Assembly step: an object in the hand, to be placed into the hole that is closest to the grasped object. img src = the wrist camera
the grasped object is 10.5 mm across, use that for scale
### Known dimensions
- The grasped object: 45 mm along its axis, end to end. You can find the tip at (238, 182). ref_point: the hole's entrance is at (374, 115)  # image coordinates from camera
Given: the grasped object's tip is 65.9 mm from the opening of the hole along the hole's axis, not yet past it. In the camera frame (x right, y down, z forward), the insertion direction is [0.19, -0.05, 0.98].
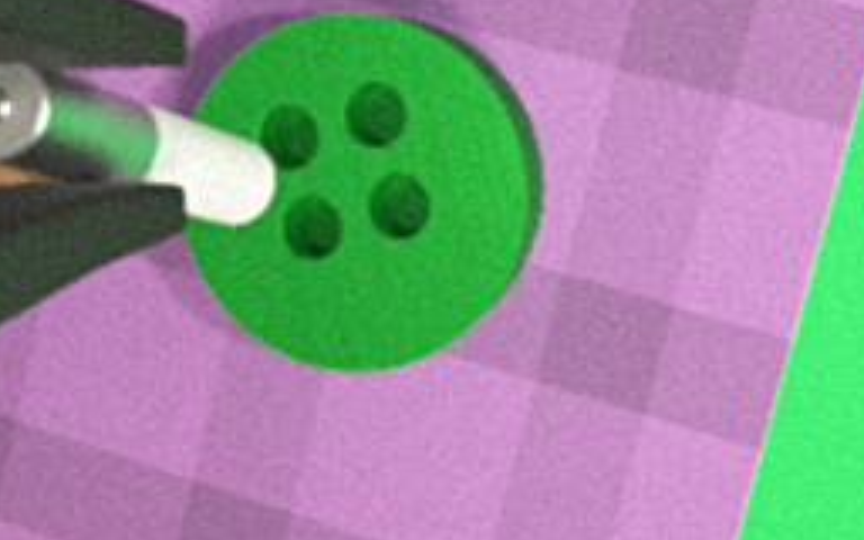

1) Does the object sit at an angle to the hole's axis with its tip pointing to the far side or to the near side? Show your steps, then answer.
Tip at (238, 182)
30 mm back along its center line: (90, 136)
If it were straight, that would be at (128, 211)
The difference has a component of 27.6 px to the far side
At about 8.8 px/mm, that's 27.6 / 8.8 = 3.1 mm
Its tail end leans asin(3.1 / 30) = 6° that way, so its tip points to the near side
Answer: Near side

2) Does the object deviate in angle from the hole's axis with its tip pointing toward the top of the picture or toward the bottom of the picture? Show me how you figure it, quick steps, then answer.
Tip at (238, 182)
30 mm back along its center line: (90, 136)
If it were straight, that would be at (128, 211)
The difference has a component of 81.4 px toward the top of the picture
At about 9.54 px/mm, that's 81.4 / 9.54 = 8.5 mm
Its tail end leans asin(8.5 / 30) = 16° that way, so its tip points toward the bottom of the picture
Answer: Down

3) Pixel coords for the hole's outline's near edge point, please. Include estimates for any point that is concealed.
(403, 108)

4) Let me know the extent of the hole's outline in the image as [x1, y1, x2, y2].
[343, 83, 404, 146]

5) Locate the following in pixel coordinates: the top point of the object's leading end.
(235, 144)

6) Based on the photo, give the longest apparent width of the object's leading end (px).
81

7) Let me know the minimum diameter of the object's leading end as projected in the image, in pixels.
68

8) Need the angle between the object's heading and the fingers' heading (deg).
14

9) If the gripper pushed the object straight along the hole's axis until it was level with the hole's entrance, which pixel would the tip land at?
(384, 145)

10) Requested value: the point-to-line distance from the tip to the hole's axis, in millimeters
5.5
